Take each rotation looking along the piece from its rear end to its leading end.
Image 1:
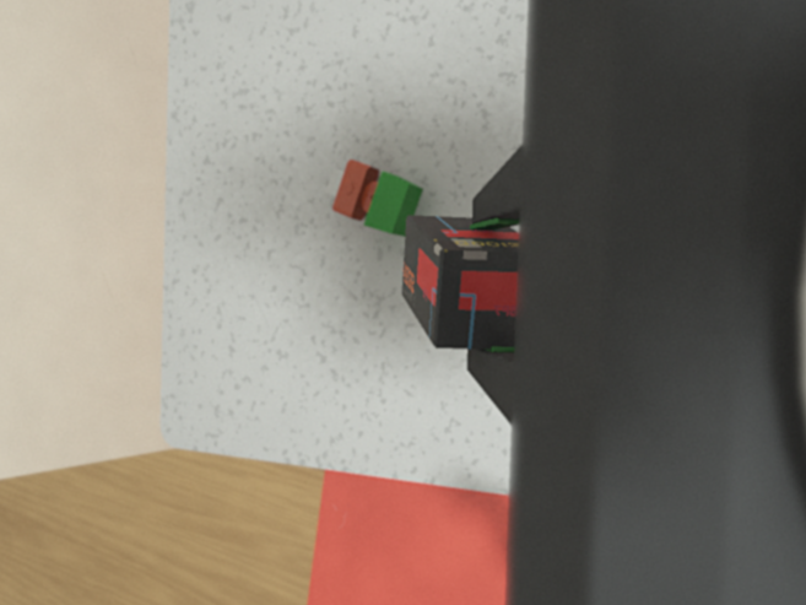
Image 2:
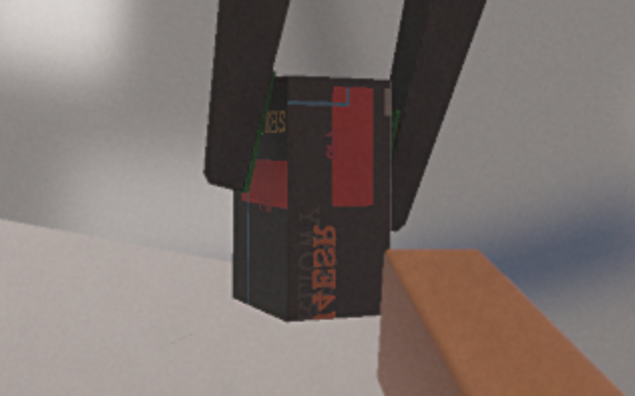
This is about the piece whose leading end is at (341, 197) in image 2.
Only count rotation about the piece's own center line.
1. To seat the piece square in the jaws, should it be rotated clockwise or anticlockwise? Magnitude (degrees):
Anticlockwise, 14 degrees

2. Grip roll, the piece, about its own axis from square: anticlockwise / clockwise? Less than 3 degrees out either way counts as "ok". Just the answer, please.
Clockwise
